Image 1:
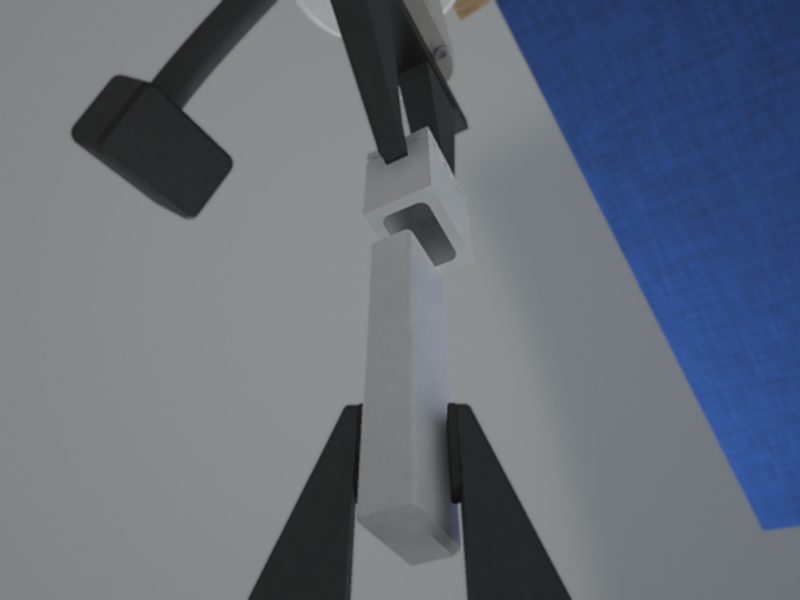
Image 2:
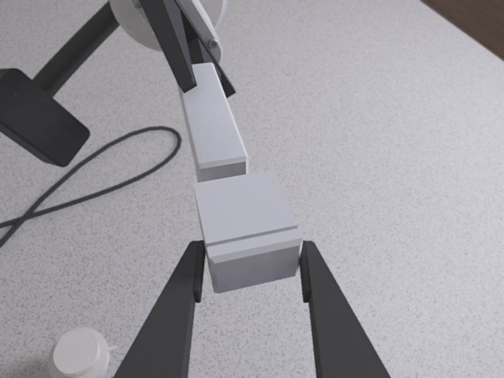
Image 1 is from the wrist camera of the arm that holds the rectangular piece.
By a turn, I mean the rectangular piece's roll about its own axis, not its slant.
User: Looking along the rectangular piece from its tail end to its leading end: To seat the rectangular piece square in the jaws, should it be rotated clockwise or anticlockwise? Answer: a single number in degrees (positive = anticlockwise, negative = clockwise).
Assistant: -27
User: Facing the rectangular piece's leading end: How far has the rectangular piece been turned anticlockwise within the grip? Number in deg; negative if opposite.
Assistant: -27
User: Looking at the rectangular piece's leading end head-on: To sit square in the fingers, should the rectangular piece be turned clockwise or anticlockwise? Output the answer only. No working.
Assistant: anticlockwise
